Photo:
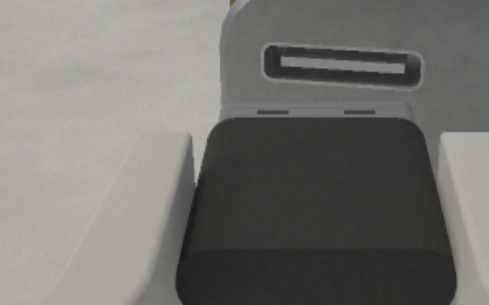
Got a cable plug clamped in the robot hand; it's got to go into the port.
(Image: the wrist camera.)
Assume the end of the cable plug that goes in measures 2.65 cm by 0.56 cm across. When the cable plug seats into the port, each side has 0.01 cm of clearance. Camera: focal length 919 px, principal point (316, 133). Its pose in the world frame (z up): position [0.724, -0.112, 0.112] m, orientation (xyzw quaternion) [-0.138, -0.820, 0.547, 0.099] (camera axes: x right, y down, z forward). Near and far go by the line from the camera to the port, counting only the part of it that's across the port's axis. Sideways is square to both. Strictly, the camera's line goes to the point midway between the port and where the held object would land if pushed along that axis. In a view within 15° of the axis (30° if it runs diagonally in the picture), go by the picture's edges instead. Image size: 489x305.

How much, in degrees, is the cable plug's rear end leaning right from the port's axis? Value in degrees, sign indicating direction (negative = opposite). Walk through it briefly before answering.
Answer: Tip at (316, 118)
30 mm back along its center line: (316, 233)
If it were straight, that would be at (270, 216)
The difference has a component of 48.7 px right
At about 9.1 px/mm, that's 48.7 / 9.1 = 5.4 mm
Its rear end leans asin(5.4 / 30) = 10° that way, so its tip points left
Answer: 10
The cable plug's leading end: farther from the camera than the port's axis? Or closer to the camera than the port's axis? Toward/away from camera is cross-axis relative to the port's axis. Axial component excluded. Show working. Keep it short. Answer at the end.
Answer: Tip at (316, 118), port at (341, 66)
Gap along the axis ≈ 29.0 mm
Pushed straight in, it lands at (345, 56)
Its miss has a component of 10.7 px closer to the camera
Scale that way ≈ 5.62 px/mm
Offset = 10.7 / 5.62 = 1.9 mm
Answer: Closer
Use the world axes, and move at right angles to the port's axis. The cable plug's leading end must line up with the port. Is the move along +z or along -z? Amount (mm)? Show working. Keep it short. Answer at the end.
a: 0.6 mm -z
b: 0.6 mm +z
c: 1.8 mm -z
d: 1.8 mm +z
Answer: Move right ≈ 0.1 mm, along [-0.81, 0.45, -0.38]
Move farther from the camera ≈ 1.9 mm, along [0.33, -0.19, -0.92]
z: 0.1 × -0.38 + 1.9 × -0.92 = -1.8 mm
Answer: c
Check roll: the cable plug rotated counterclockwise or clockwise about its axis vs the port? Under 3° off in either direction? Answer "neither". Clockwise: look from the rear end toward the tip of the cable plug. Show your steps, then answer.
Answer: Across its tip, its midline runs from (221, 118) to (411, 118)
Matched to the port, that would run from (221, 117) to (411, 118)
So it's rolled about 0°
Answer: neither
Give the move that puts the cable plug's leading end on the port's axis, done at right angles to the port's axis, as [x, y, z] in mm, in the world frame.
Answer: [0.5, -0.3, -1.8]
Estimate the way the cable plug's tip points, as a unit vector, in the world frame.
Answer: [-0.33, -0.94, 0.06]
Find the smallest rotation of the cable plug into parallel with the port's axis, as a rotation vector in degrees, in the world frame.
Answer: [3, -2, -10]
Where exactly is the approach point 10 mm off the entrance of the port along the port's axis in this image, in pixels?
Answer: (332, 85)
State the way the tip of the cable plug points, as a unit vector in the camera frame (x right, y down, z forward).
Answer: [0.00, -0.44, 0.90]
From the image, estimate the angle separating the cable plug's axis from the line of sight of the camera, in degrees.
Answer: 25
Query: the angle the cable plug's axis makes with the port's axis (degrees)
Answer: 10
